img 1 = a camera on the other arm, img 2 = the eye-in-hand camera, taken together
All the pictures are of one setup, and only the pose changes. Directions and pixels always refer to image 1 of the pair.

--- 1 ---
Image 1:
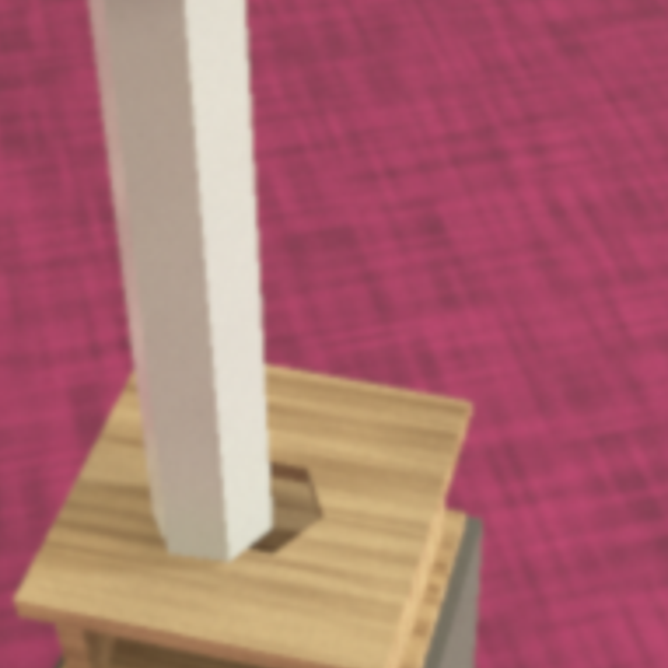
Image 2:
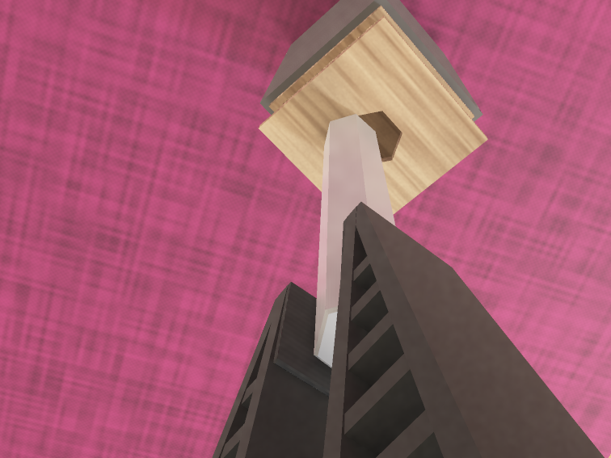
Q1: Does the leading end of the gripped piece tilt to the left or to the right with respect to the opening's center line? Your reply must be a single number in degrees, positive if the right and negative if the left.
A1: -1
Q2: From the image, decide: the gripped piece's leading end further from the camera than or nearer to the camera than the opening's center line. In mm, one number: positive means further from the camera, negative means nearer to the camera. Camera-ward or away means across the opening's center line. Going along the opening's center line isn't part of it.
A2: -2
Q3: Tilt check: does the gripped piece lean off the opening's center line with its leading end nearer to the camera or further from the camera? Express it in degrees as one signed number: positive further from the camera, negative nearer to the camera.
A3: -2
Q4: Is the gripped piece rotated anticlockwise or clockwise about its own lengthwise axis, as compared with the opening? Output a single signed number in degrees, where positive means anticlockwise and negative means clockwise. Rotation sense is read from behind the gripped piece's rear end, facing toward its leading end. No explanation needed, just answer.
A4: 5
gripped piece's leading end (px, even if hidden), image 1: (212, 522)
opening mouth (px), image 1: (257, 504)
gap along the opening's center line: 0 mm

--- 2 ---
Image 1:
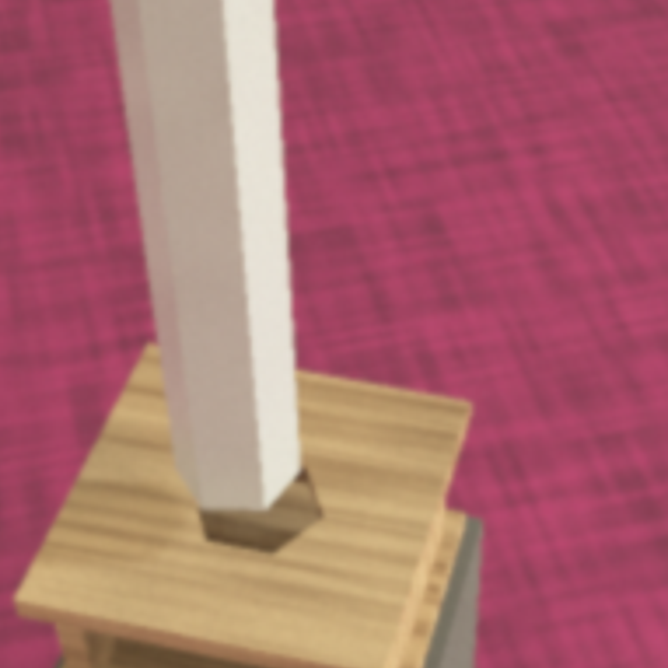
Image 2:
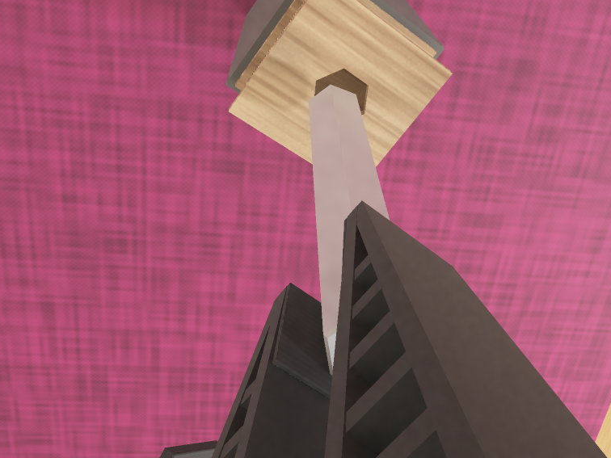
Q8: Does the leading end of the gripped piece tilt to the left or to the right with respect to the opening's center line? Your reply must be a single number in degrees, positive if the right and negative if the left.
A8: 0
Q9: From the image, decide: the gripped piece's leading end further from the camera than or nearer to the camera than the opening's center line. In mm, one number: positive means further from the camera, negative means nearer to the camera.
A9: -1
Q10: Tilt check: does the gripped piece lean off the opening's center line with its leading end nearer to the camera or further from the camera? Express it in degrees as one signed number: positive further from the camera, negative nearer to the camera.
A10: 0
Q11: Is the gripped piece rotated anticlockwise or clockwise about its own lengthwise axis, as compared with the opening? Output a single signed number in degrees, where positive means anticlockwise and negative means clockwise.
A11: 14
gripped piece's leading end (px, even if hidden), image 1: (238, 472)
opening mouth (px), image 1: (257, 504)
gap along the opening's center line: 7 mm

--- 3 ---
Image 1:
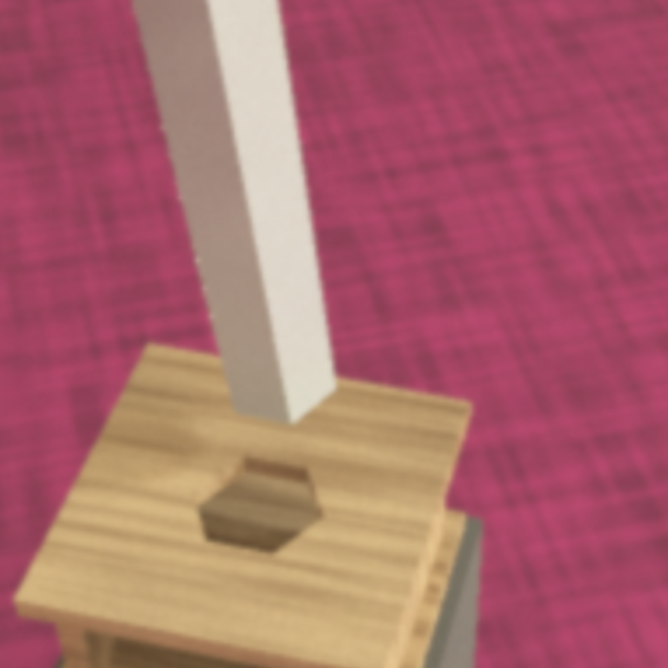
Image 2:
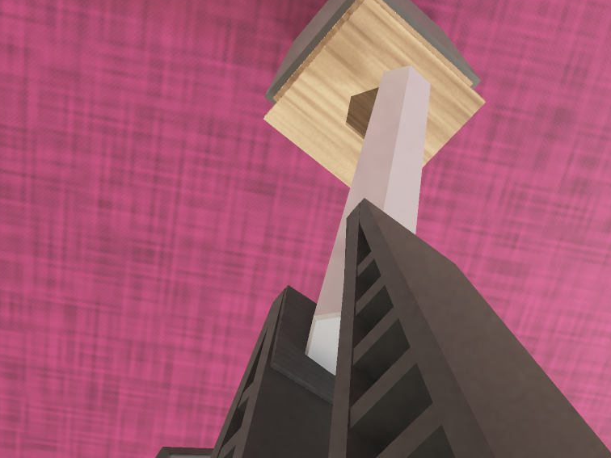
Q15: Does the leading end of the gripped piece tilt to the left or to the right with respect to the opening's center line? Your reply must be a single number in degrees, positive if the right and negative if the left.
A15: 5
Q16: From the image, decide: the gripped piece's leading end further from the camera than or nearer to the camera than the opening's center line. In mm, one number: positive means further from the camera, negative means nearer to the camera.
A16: 11
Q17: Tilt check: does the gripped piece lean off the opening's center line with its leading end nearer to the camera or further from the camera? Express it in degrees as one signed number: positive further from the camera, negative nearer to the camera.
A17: 10
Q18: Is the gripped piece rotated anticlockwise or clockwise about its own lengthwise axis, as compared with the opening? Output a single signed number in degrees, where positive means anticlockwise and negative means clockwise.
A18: -2
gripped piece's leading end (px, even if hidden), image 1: (279, 379)
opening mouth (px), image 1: (257, 504)
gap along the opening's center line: 9 mm

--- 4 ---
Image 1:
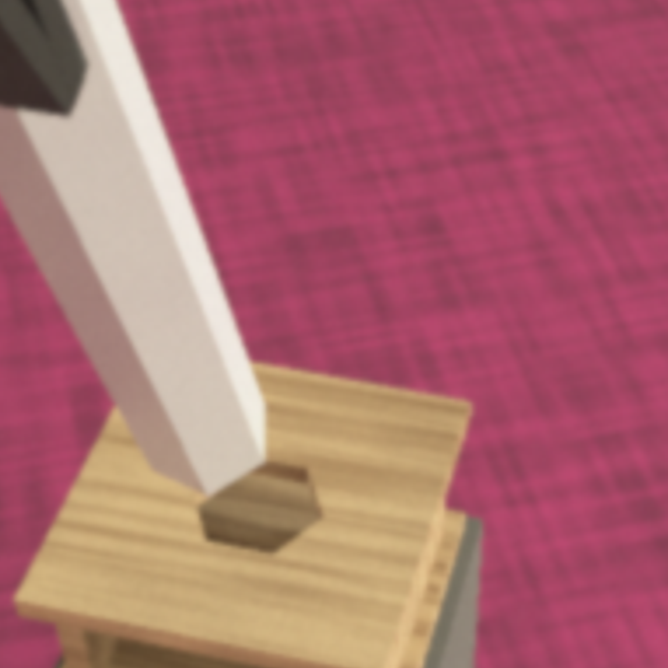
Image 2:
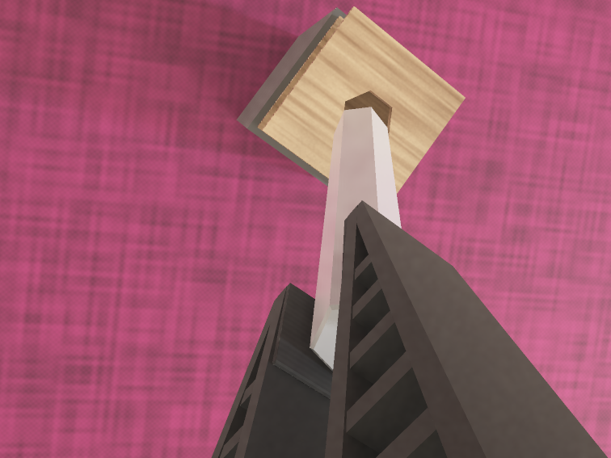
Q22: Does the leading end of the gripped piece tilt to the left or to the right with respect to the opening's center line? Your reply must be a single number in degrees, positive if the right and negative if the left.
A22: 8
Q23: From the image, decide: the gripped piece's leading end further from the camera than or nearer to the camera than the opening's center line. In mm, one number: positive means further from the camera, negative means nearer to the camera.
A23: -4
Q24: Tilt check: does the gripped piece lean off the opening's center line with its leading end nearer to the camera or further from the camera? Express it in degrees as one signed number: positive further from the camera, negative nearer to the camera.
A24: 18
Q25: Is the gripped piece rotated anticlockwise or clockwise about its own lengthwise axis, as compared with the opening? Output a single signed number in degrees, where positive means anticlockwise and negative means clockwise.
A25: -14
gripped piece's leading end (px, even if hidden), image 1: (209, 438)
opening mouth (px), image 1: (257, 504)
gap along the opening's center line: 15 mm
